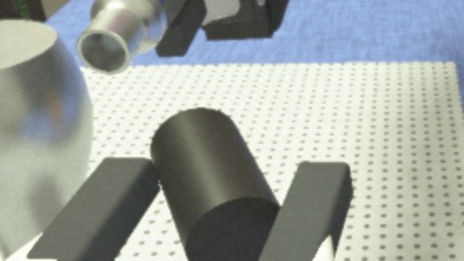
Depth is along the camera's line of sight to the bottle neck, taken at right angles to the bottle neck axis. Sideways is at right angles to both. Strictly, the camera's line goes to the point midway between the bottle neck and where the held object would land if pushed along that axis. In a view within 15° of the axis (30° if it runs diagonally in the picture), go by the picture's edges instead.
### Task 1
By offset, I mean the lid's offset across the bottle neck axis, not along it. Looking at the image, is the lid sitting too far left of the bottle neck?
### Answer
No

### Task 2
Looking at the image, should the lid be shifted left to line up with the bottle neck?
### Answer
Yes

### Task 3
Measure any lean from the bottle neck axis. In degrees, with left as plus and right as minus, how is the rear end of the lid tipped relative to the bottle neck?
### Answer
-22°

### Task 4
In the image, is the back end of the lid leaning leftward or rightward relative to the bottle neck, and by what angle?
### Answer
Rightward, 22°

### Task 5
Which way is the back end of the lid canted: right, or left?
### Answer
It's canted right.
